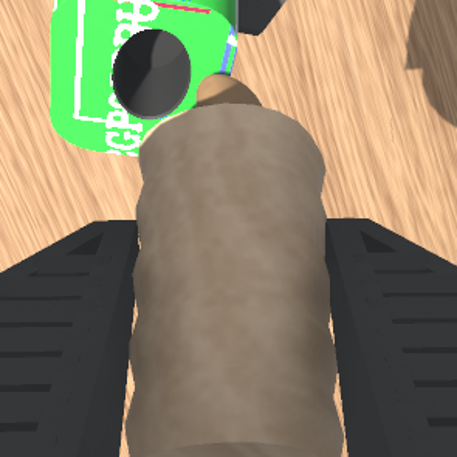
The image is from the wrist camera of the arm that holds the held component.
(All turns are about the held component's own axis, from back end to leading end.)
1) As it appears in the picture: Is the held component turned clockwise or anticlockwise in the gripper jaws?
Anticlockwise
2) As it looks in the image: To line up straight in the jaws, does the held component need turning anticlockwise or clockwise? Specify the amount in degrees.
Clockwise, 22.2 degrees
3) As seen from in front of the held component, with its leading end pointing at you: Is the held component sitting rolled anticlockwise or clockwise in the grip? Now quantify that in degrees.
Clockwise, 22.2 degrees
